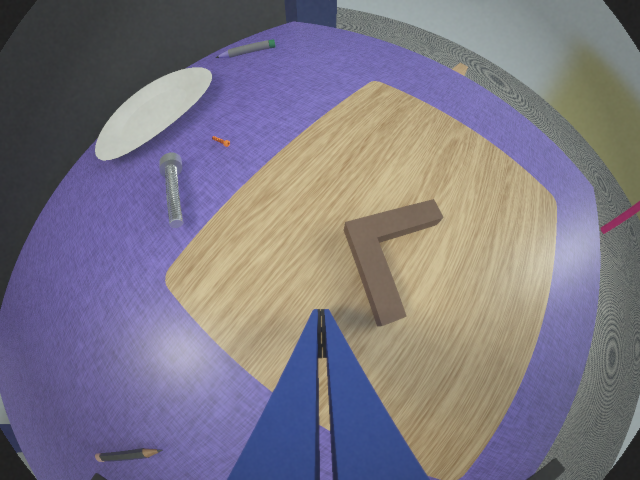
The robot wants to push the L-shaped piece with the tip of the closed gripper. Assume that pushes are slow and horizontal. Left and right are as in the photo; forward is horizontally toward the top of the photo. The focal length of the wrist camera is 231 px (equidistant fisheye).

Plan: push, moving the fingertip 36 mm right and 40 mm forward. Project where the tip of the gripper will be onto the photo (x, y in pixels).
(376, 256)

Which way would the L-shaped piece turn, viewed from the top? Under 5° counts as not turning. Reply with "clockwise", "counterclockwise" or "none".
none
